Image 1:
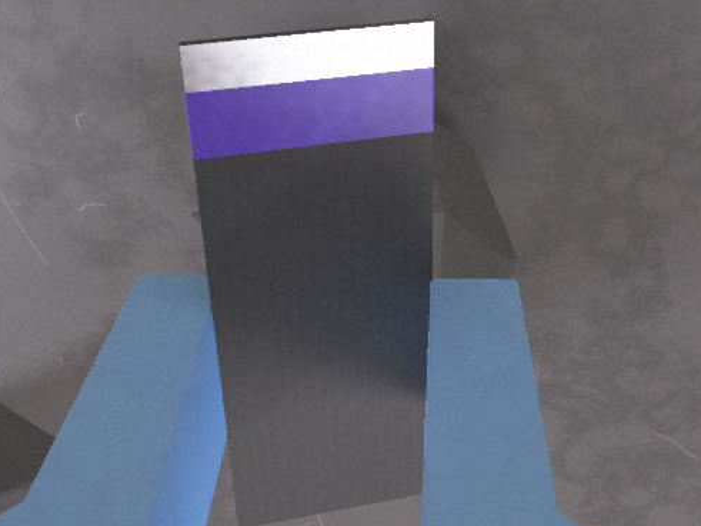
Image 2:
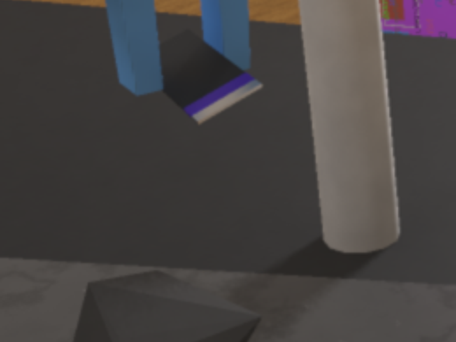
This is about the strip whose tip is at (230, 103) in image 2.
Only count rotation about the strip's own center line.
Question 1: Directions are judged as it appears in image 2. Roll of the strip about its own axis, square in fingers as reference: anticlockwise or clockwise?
Anticlockwise

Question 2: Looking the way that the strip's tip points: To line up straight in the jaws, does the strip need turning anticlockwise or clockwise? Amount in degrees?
Anticlockwise, 18°

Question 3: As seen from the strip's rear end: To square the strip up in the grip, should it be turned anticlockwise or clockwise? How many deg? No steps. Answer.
Anticlockwise, 18°

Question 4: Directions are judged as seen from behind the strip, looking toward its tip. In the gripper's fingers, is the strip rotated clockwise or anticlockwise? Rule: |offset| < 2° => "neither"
Clockwise
